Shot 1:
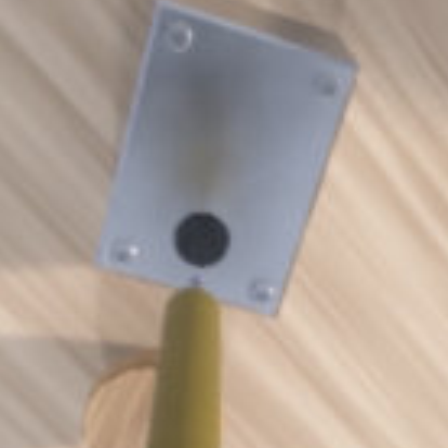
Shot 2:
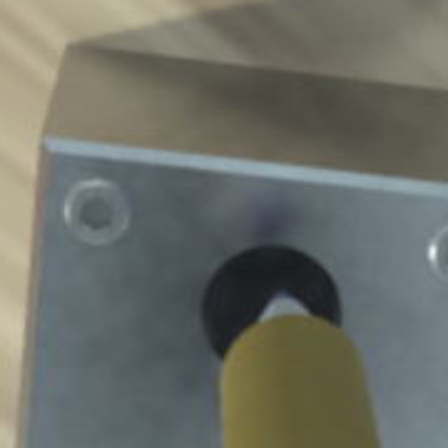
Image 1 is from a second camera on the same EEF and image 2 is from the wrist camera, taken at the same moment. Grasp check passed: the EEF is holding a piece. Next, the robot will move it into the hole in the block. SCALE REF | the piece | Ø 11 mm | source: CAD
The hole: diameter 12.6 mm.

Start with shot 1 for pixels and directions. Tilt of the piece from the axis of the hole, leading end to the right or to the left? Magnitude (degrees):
0°
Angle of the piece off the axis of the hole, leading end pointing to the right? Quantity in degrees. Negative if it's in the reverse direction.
0
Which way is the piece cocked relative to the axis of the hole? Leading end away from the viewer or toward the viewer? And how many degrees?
1° away
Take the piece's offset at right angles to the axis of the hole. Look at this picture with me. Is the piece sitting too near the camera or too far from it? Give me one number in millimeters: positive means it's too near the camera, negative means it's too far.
-4.8 mm
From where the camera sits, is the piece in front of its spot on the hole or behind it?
behind
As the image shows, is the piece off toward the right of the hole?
No
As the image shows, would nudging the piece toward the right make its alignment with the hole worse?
No
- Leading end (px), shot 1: (195, 278)
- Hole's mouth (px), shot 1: (201, 240)
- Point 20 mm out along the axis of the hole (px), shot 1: (200, 270)
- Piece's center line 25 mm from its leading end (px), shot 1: (192, 319)
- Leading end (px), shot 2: (281, 297)
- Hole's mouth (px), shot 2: (271, 313)
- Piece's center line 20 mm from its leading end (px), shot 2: (292, 374)
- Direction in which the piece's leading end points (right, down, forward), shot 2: [-0.09, -0.39, 0.92]
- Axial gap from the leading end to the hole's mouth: 11.9 mm
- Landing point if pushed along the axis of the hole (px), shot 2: (277, 260)
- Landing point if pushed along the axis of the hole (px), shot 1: (196, 260)
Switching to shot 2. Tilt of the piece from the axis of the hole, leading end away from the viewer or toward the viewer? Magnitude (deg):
1° toward
